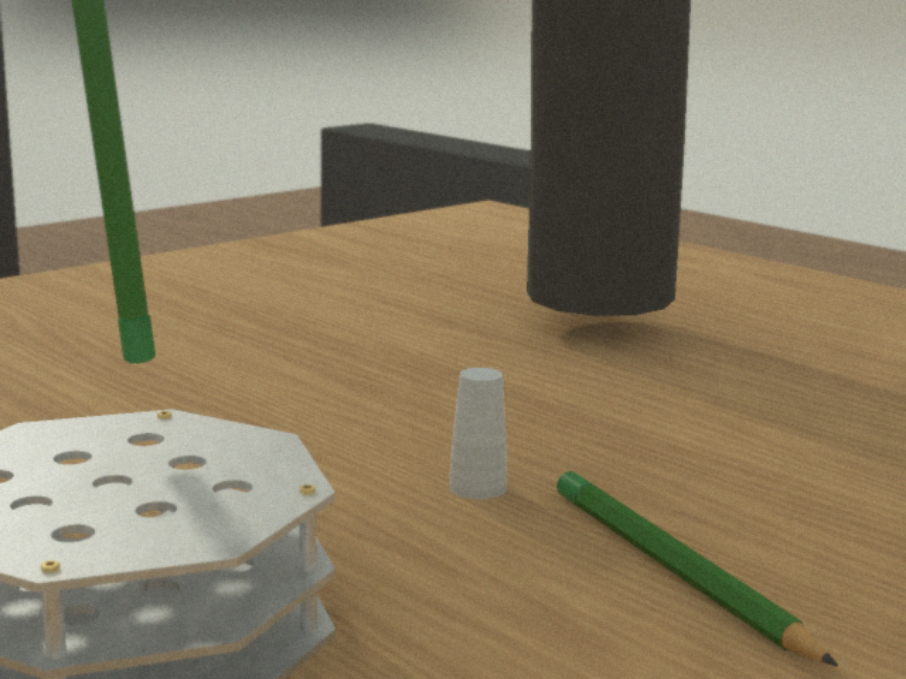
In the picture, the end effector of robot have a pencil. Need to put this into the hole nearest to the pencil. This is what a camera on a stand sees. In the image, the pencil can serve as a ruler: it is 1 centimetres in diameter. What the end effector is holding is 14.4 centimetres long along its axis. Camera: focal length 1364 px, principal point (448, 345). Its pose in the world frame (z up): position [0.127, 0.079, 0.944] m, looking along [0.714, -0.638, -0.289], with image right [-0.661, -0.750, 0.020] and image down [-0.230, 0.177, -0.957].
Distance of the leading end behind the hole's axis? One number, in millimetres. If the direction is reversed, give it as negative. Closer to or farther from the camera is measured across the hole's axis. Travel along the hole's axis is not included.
5.7
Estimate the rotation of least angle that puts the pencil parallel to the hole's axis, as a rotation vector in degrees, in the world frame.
[3, -5, 0]
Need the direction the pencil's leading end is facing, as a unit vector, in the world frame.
[-0.08, -0.06, -0.99]
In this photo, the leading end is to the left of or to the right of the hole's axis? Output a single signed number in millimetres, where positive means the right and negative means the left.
-0.6
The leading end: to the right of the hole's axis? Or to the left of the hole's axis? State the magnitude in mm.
left, 0.6 mm
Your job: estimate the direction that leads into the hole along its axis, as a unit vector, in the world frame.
[0.00, 0.00, -1.00]
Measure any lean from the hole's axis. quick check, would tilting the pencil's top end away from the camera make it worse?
yes
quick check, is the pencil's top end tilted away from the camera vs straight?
yes
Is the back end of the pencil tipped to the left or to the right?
left
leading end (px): (140, 360)
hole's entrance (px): (145, 439)
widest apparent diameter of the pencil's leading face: 26 px
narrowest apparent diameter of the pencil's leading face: 6 px
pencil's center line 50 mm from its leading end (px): (116, 200)
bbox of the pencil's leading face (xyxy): [127, 356, 153, 363]
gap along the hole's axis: 24.2 mm
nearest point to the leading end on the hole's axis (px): (142, 365)
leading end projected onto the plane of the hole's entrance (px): (143, 433)
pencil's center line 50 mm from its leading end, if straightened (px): (132, 200)
